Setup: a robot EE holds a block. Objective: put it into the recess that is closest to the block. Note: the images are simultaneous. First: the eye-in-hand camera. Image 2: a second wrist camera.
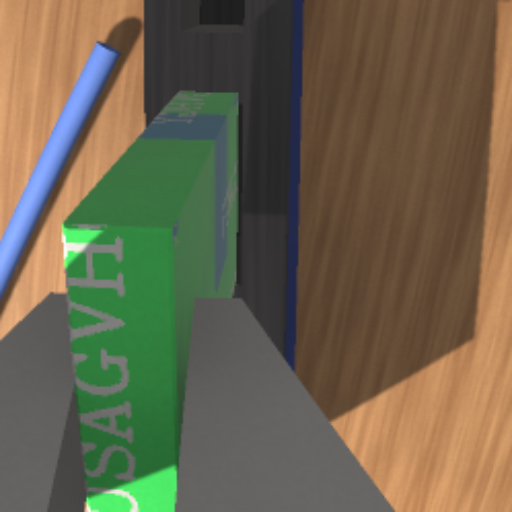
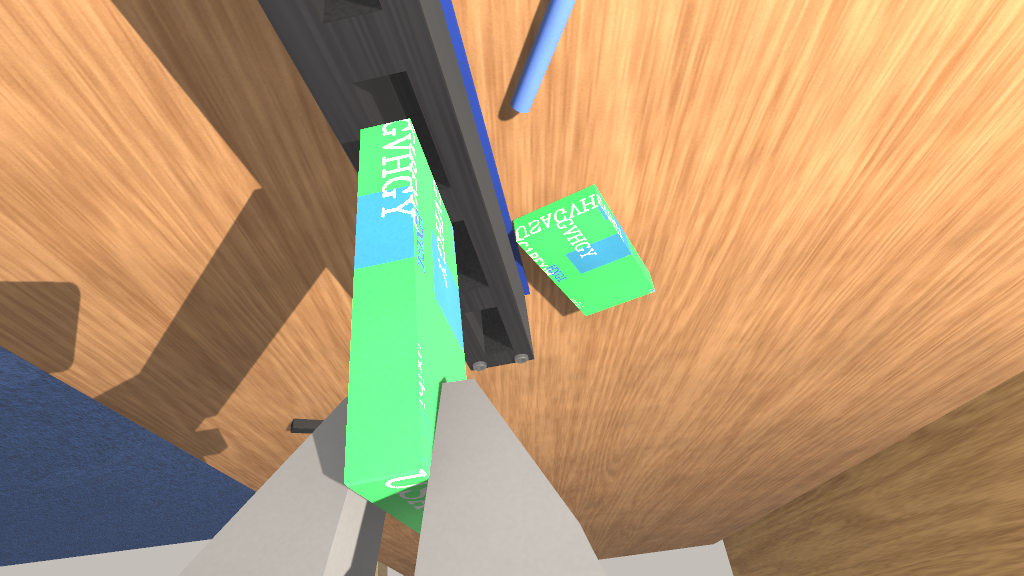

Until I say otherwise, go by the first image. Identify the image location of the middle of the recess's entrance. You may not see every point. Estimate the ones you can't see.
[211, 195]
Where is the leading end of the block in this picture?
[208, 186]
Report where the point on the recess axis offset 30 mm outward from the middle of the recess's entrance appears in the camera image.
[195, 237]
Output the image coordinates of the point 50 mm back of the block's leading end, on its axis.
[167, 285]
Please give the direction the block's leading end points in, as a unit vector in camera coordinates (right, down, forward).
[0.03, -0.24, 0.97]
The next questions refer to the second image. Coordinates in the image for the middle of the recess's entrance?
[406, 141]
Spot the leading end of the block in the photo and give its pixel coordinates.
[411, 182]
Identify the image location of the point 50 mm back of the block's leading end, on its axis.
[417, 355]
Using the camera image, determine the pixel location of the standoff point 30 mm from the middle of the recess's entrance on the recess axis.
[408, 232]
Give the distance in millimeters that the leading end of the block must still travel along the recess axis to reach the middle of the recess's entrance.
10 mm
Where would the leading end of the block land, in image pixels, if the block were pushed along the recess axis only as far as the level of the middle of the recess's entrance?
[411, 154]
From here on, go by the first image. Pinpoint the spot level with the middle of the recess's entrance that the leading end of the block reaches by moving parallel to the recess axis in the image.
[213, 175]
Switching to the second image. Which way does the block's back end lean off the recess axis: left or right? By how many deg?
0 deg
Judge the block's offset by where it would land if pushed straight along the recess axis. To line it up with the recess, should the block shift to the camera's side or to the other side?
the camera's side
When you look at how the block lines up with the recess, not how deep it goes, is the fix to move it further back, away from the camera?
No
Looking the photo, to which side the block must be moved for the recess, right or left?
Left
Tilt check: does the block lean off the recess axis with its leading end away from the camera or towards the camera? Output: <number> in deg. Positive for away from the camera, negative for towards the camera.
+3
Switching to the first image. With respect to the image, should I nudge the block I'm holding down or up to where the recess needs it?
down
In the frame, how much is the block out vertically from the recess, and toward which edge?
4 mm, toward the top edge
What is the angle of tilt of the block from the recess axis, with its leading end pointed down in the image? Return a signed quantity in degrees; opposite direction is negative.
-3
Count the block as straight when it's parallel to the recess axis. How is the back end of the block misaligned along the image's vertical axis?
Tilted down
